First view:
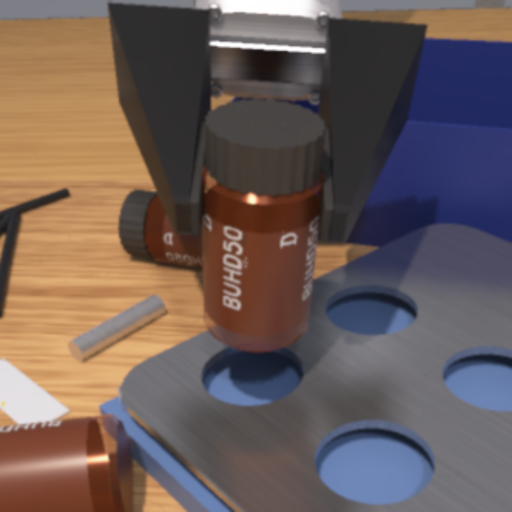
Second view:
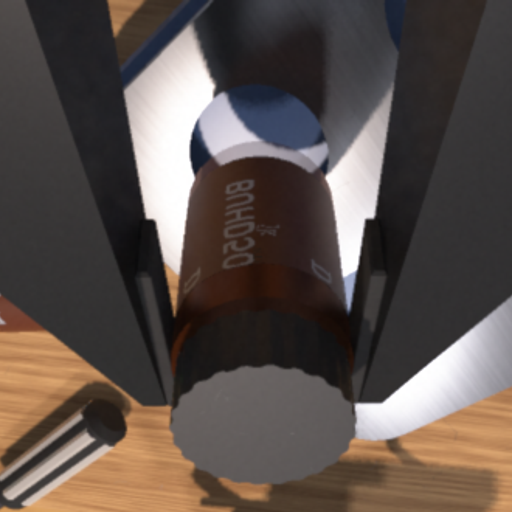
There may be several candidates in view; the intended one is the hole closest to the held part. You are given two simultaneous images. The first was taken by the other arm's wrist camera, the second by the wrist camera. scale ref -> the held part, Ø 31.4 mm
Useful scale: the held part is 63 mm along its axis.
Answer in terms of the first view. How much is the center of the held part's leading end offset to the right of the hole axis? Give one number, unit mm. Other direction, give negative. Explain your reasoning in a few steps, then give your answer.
Leading end at [256, 323], hole at [252, 372]
Gap along the axis ≈ 19.4 mm
Pushed straight in, it lands at [259, 374]
Its miss has a component of 7.0 px right
Scale that way ≈ 3.14 px/mm
Offset = 7.0 / 3.14 = 2.2 mm
=> 2.2

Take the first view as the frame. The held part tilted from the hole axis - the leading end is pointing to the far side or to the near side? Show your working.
If it were straight, the held part would be seen about 56° from end-on
It's seen about 53° from end-on
Its back end leans 56 - 53 = 3° to the near side, so its leading end points to the far side
=> far side

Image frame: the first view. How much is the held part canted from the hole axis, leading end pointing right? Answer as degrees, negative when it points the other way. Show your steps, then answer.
Leading end at [256, 323]
50 mm back along its center line: [263, 169]
If it were straight, that would be at [244, 164]
The difference has a component of 18.2 px right
At about 3.85 px/mm, that's 18.2 / 3.85 = 4.7 mm
Its back end leans asin(4.7 / 50) = 5° that way, so its leading end points left
=> -5

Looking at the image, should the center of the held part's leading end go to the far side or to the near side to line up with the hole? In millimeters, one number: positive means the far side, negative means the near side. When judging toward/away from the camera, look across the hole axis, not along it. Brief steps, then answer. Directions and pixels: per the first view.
The first view: leading end at [256, 323], hole at [252, 372]
The second view: leading end at [260, 208], hole at [258, 160]
Let g be the gap along the axis, d the offset away from the first view's camera, and s the offset to the right in the first view
s ≈ 2.2 mm
In the first view it looks 14.7 mm out along the axis: 0.8 g + 0.61 d = 14.7
In the second view it looks 9.0 mm out along the axis: 0.43 g - 0.87 d - 0.25 s = 9.0
Solving: g = 19.4 mm, d = -1.4 mm
=> 1.4
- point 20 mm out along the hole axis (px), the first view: [248, 319]
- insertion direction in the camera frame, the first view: [0.03, 0.79, 0.61]
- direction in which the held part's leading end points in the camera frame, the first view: [-0.07, 0.75, 0.65]
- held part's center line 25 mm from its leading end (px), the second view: [261, 281]
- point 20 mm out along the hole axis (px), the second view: [249, 204]
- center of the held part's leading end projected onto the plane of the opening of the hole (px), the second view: [268, 165]

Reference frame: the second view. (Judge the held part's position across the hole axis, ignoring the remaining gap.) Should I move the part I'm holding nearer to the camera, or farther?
I should move it nearer.
